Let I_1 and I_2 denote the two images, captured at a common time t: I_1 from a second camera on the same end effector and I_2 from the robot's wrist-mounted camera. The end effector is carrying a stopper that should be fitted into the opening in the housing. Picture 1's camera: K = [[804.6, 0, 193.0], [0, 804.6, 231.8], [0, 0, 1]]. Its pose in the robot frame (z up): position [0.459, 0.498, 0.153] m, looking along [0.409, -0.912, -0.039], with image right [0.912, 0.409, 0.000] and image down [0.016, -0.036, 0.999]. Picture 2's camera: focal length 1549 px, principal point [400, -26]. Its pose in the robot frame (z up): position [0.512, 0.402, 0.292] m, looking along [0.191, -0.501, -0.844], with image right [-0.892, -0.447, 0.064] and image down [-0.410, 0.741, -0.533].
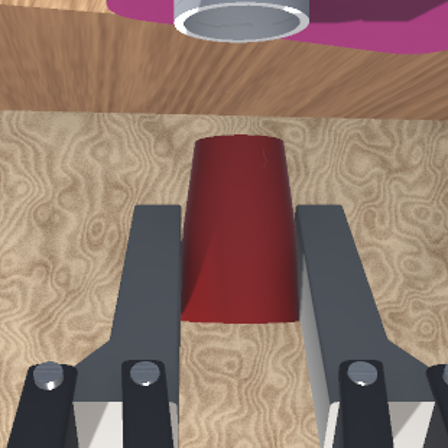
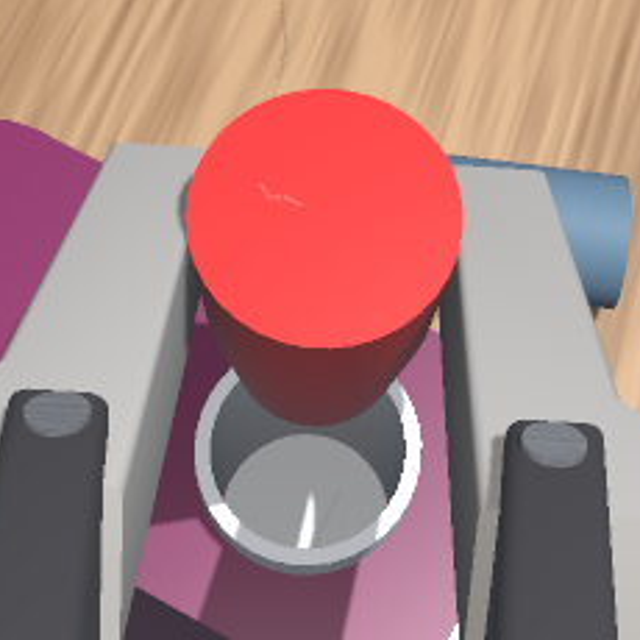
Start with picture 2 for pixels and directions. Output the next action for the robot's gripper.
Move the stopper 5 mm towards the camera. Then push it straight in.
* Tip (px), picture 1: [239, 142]
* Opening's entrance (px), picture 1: [241, 24]
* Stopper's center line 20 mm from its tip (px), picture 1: [239, 239]
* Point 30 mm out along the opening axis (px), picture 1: [241, 172]
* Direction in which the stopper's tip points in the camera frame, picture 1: [0.00, -1.00, 0.06]
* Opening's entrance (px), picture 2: [308, 446]
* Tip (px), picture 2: [317, 341]
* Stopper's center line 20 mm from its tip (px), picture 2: [321, 277]
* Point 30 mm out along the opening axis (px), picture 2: [312, 366]
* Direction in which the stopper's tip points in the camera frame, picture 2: [-0.07, 0.52, 0.85]
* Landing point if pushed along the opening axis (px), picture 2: [313, 405]
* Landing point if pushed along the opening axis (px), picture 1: [238, 31]
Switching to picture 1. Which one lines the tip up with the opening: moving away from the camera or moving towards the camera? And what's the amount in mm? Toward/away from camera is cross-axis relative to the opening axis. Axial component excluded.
5 mm towards
